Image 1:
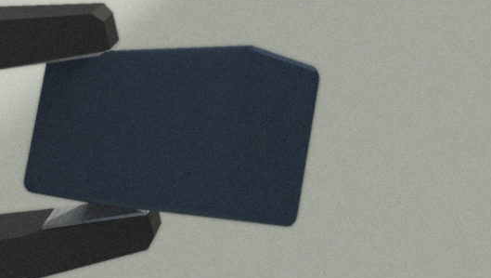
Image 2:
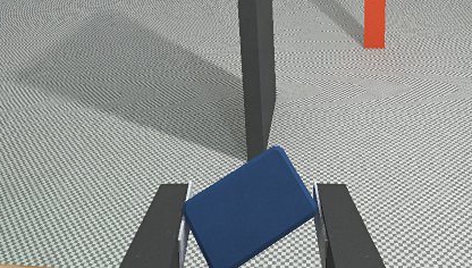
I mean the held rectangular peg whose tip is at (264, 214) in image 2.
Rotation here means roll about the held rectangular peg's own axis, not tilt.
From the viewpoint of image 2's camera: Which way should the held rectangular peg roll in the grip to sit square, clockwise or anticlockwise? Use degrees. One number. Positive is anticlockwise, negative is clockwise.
-31
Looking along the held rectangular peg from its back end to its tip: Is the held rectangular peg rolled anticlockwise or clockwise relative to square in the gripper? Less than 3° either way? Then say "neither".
anticlockwise
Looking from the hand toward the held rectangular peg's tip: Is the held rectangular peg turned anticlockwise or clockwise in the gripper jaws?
anticlockwise
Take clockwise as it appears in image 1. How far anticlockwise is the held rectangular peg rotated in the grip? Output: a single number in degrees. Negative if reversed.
-31
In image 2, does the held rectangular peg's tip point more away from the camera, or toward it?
away
